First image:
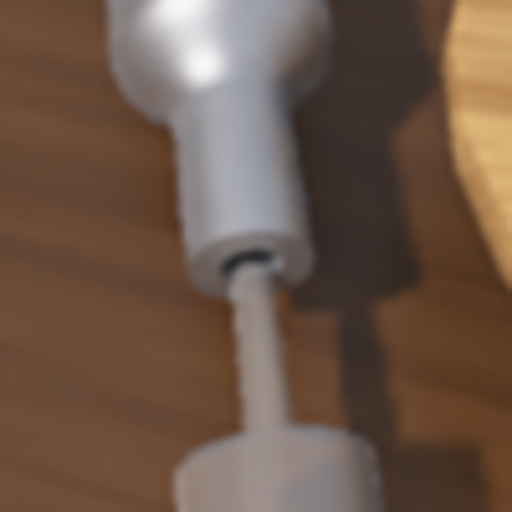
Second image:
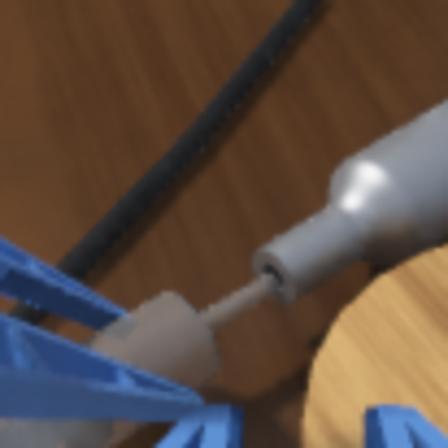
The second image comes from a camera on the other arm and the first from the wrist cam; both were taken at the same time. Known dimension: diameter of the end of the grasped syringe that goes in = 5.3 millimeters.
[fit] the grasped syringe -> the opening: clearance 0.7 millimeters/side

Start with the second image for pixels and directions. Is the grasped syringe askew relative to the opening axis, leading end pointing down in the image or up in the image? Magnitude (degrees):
0°
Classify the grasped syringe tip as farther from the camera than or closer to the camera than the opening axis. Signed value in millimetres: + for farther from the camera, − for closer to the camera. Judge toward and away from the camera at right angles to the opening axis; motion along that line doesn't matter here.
1.0
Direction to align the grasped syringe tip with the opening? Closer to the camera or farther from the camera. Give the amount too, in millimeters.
closer, 1.0 mm
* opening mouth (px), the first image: (251,266)
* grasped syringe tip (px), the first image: (251,273)
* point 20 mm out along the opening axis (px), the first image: (273,436)
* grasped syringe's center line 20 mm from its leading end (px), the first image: (272,443)
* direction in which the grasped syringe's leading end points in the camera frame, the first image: [-0.11, -0.90, 0.42]
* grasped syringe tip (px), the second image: (272,282)
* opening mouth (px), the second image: (273,277)
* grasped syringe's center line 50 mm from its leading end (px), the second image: (78,405)
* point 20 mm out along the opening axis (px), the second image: (200,324)
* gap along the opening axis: 0.2 mm
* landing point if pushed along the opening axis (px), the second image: (273,281)
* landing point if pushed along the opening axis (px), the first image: (251,272)
